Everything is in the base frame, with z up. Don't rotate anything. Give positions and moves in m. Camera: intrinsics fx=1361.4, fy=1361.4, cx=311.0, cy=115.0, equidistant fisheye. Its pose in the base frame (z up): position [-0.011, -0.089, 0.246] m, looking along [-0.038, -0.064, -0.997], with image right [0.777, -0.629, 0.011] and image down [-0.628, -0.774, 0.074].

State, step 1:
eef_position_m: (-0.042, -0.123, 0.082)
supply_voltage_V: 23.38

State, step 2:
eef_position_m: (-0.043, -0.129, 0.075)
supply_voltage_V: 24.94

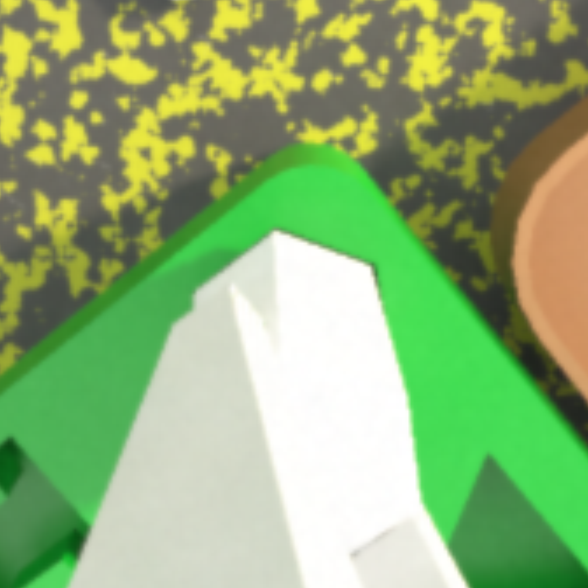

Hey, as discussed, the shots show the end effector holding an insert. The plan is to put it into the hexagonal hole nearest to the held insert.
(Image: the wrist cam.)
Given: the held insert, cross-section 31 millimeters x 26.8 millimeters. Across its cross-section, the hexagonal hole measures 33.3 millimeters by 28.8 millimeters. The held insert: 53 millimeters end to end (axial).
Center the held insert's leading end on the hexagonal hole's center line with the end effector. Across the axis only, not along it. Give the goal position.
(-0.043, -0.130, 0.075)
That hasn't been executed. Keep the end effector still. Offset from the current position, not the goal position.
(0.000, 0.000, 0.000)
